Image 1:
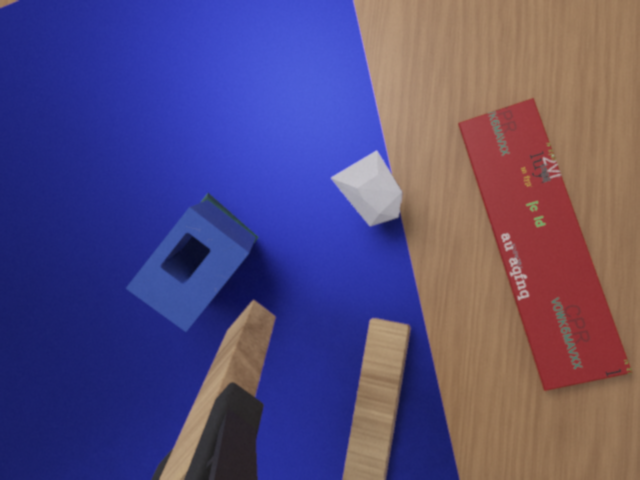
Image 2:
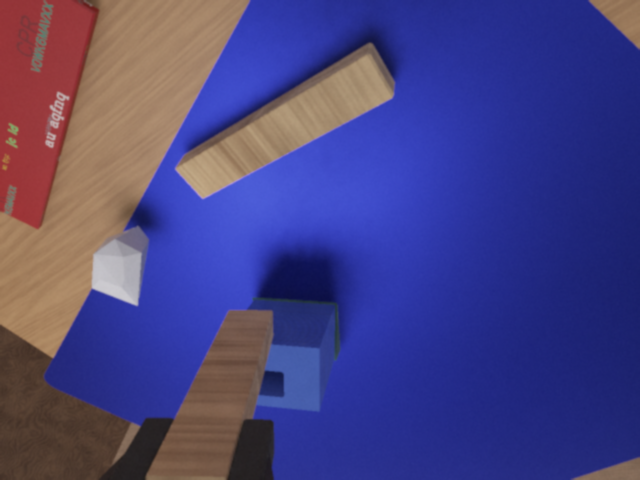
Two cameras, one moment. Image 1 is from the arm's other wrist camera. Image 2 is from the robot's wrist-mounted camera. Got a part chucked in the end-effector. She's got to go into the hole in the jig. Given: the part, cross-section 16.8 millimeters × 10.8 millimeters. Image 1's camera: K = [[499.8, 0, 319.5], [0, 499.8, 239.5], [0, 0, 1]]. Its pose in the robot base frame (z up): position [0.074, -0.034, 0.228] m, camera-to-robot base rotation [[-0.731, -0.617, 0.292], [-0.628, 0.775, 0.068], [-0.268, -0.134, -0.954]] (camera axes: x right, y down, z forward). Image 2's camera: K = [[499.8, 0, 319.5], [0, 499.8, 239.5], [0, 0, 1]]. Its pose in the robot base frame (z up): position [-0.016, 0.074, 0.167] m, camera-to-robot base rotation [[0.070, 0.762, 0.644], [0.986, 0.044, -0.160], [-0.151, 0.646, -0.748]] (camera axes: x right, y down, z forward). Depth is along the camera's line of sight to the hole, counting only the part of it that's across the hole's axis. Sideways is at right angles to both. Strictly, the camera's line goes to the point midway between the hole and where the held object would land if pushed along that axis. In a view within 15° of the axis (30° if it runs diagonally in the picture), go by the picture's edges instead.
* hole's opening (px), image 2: [263, 383]

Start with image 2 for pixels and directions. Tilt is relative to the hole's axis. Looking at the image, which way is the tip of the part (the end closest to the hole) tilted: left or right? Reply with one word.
left

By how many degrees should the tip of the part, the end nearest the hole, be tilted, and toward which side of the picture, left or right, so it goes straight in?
7° to the right
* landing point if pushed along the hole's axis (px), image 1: [254, 311]
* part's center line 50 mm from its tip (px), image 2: [224, 396]
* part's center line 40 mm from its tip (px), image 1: [231, 378]
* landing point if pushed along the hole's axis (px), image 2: [262, 306]
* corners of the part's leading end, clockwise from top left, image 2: [230, 310], [271, 311], [271, 334], [231, 333]

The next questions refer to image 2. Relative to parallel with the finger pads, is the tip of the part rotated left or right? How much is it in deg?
0°
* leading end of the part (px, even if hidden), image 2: [251, 322]

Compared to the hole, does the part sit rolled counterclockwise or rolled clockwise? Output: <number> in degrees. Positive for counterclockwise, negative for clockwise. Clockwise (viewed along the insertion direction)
0
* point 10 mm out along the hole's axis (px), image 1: [180, 263]
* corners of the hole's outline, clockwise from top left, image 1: [187, 231], [211, 250], [184, 285], [159, 266]

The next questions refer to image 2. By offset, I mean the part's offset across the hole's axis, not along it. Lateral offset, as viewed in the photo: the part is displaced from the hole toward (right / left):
Left

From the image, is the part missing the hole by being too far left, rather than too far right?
Yes
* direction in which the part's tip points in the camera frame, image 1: [0.02, -0.26, 0.97]
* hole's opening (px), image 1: [185, 258]

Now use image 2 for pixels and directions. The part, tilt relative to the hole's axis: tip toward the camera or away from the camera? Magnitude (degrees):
away, 5°

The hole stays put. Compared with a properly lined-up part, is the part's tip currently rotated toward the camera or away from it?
The tip is rotated 5° away from the camera.
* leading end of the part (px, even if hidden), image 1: [251, 323]

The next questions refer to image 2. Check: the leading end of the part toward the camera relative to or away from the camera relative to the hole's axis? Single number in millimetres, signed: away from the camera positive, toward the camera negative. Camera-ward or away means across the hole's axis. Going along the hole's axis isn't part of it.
-30.9

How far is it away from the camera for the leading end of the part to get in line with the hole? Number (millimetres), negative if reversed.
30.9

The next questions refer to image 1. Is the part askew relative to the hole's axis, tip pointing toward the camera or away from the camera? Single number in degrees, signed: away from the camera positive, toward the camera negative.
-8

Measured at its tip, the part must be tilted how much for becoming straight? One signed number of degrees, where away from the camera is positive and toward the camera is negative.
+8°
